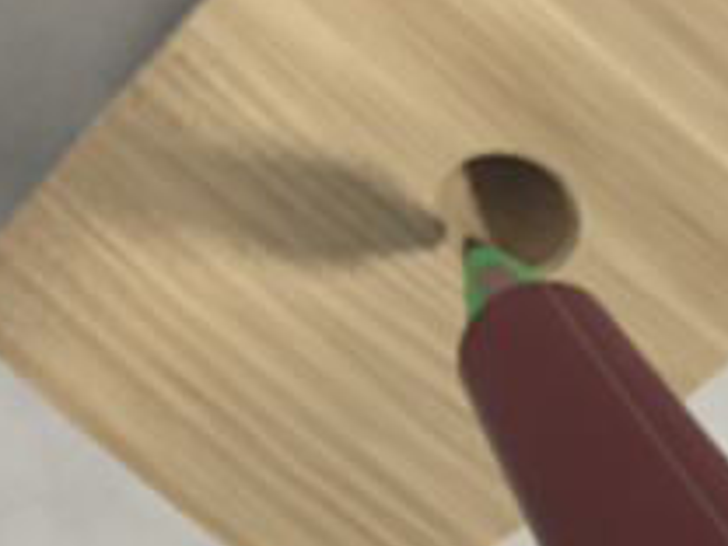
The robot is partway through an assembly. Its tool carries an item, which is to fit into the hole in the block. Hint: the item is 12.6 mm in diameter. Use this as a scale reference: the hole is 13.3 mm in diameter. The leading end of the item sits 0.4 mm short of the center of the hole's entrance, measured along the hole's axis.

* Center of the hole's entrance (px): (500,219)
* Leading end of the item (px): (468,241)
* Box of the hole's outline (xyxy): [430, 157, 570, 278]
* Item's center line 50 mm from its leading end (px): (617,480)
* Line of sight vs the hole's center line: 29°
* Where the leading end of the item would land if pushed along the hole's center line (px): (469,239)
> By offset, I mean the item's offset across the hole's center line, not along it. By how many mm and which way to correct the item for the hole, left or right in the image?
2.1 mm right
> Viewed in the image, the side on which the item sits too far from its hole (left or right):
Left
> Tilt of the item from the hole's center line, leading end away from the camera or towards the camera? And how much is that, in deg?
Away, 16°
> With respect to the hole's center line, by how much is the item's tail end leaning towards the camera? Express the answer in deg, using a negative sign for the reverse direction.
16
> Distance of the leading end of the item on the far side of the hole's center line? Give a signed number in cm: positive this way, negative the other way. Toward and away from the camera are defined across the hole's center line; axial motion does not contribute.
0.32
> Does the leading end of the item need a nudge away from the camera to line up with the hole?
No
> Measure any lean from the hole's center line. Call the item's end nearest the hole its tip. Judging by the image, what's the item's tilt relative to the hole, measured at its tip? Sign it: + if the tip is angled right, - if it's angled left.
-17°
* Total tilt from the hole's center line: 23°
